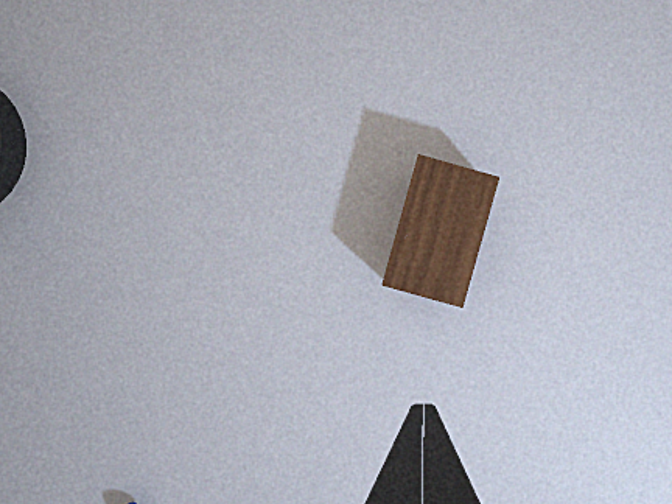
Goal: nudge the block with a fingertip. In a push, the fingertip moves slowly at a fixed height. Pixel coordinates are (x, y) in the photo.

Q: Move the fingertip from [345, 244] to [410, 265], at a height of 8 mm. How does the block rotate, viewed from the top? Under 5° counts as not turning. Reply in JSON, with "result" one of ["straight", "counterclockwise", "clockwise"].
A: {"result": "counterclockwise"}
